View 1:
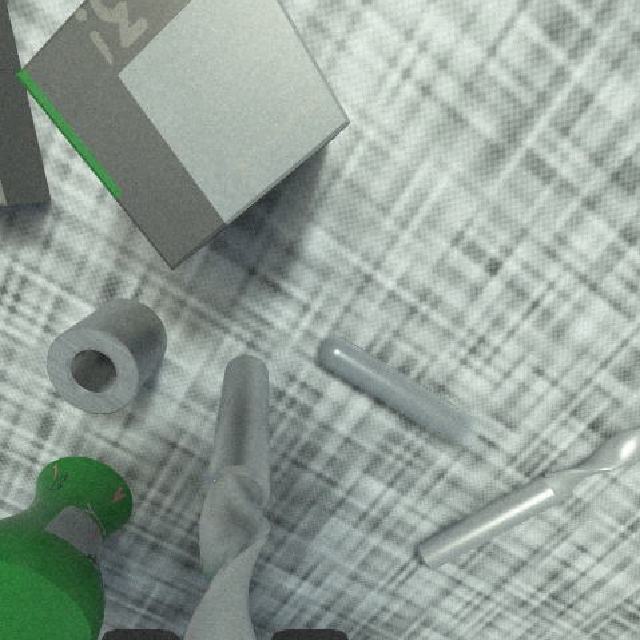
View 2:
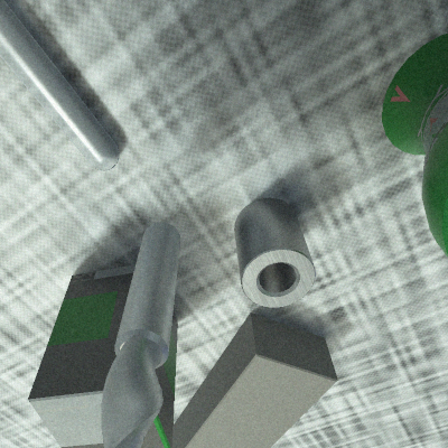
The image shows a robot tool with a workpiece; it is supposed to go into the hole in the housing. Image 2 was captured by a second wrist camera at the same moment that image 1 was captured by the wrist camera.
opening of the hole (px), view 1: x=92, y=372
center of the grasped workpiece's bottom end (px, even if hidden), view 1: x=246, y=374
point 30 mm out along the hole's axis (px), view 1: x=41, y=422
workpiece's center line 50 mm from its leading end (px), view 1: x=237, y=491
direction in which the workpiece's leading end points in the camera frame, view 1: [-0.05, -0.53, 0.85]
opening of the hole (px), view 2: x=278, y=280
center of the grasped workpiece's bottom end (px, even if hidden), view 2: x=162, y=238
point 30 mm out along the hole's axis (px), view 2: x=293, y=347
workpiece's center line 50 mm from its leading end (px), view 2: x=141, y=349
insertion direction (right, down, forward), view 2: [0.05, -0.67, 0.74]
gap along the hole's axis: 1.6 mm
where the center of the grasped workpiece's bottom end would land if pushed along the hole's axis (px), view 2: x=162, y=235
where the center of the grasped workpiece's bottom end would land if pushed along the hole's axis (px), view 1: x=247, y=372
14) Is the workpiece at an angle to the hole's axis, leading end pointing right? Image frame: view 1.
no
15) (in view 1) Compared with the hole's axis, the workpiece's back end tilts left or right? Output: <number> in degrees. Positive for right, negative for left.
3.1
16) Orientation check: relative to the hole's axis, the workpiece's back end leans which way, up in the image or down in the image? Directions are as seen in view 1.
down
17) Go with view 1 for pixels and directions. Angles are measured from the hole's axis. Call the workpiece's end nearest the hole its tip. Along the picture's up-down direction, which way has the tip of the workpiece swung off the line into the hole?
Upward
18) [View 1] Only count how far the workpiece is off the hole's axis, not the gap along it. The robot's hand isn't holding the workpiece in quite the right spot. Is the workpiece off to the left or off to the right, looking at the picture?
It's off to the right.
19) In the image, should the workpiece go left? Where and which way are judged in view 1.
Yes
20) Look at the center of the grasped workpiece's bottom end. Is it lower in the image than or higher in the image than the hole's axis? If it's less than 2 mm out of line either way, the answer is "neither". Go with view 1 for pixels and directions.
neither
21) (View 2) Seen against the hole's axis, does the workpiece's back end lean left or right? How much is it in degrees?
left, 0.7 deg
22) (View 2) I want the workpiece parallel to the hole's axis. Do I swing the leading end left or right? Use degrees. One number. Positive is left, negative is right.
0.7
